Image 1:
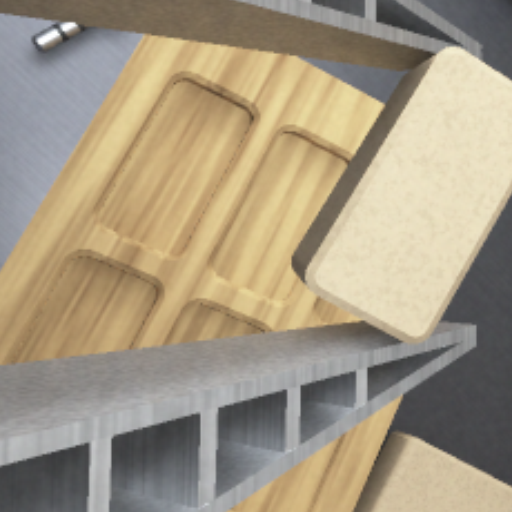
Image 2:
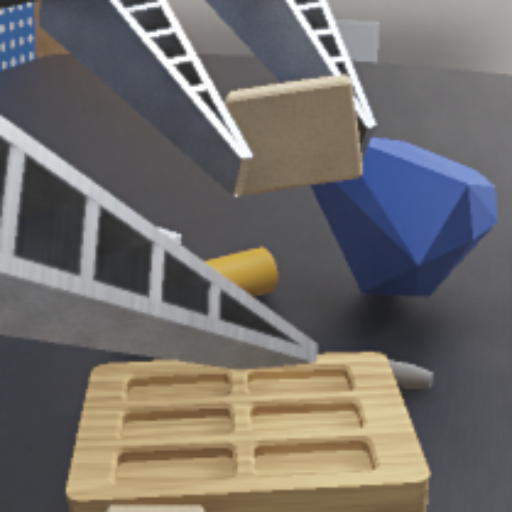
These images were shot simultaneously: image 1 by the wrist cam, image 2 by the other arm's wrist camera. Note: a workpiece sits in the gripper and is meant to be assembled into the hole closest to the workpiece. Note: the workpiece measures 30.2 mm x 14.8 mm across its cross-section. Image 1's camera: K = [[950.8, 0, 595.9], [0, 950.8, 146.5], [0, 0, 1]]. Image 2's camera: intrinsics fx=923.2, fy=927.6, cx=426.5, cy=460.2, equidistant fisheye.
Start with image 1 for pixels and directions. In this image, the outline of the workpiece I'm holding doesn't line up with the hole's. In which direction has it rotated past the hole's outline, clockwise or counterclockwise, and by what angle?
Clockwise, 4°.
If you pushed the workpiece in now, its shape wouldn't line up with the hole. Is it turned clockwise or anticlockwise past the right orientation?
It's turned clockwise past it.
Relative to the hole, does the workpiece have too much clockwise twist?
Yes.
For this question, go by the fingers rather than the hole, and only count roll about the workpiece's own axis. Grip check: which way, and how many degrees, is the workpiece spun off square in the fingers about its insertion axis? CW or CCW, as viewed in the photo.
CW 30°
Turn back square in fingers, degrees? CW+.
-30°
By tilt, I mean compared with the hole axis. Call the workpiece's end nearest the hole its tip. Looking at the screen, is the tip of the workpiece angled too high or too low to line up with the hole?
Too high
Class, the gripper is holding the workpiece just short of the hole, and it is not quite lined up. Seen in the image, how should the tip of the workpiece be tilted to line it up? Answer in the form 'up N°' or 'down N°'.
down 7°
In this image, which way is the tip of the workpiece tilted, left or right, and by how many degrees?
Right, 7 degrees
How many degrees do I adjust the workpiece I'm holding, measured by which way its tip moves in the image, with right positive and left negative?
-7°
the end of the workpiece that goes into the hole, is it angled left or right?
right
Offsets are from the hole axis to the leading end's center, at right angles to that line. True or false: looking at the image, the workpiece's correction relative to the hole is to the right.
False
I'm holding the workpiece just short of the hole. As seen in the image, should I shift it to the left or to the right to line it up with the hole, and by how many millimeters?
To the left, 1.0 mm
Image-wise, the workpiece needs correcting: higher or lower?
Higher
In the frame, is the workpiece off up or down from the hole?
down
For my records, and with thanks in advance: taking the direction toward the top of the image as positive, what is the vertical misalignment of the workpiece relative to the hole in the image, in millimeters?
-3.0 mm
